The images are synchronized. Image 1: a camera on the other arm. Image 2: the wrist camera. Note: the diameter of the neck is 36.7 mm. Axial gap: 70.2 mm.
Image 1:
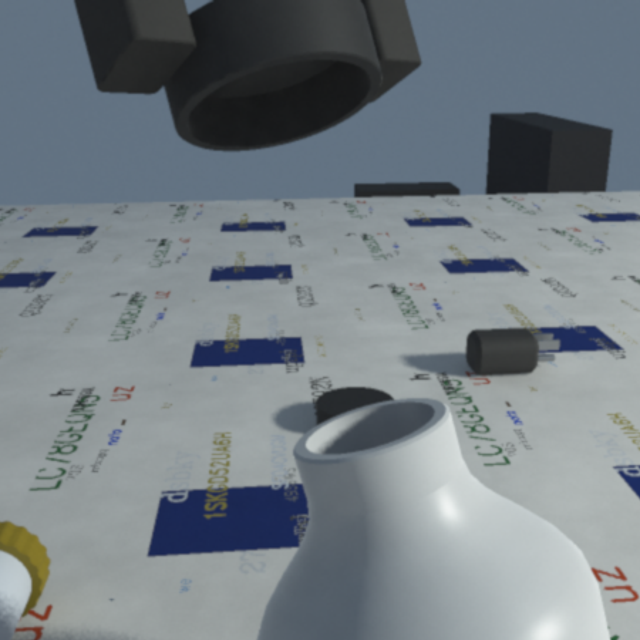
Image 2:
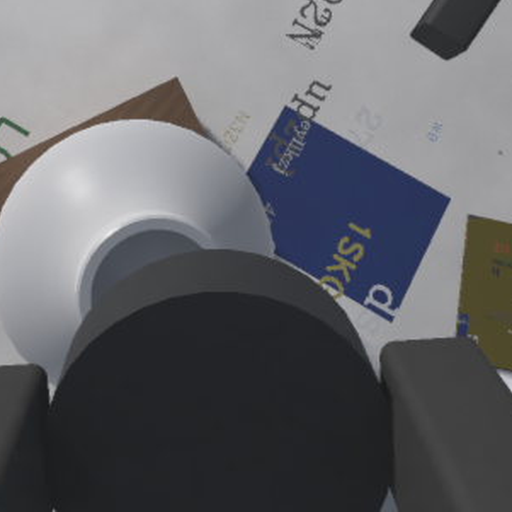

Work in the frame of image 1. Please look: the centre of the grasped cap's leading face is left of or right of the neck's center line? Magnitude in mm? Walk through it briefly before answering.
Leading end at (280, 107), neck at (369, 426)
Gap along the axis ≈ 70.2 mm
Pushed straight on, it lands at (370, 426)
Its miss has a component of 0.9 px right
Scale that way ≈ 4.44 px/mm
Offset = 0.9 / 4.44 = 0.2 mm
Final answer: 0.2 mm right

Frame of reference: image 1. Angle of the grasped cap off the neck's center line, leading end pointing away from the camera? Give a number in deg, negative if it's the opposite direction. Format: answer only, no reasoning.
-17

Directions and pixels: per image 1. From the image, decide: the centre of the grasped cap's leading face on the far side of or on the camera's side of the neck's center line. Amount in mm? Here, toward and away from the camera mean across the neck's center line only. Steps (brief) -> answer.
Image 1: leading end at (280, 107), neck at (369, 426)
Image 2: leading end at (216, 394), neck at (156, 295)
Let g be the gap along the axis, d the offset away from image 1's camera, and s the offset to the right in image 1
s ≈ 0.2 mm
In image 1 it looks 67.0 mm out along the axis: 0.96 g + 0.29 d = 67.0
In image 2 it looks 0.1 mm across the axis (right is positive): -0.9 d - 0.44 s = 0.1
Solving: g = 69.9 mm, d = -0.2 mm
Final answer: 0.2 mm to the camera's side
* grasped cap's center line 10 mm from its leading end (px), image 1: (267, 60)
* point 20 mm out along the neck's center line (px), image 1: (346, 342)
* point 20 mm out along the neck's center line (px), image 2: (168, 315)
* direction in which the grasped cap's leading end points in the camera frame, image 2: [-0.02, -0.18, 0.98]
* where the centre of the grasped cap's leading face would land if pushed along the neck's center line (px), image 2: (156, 293)
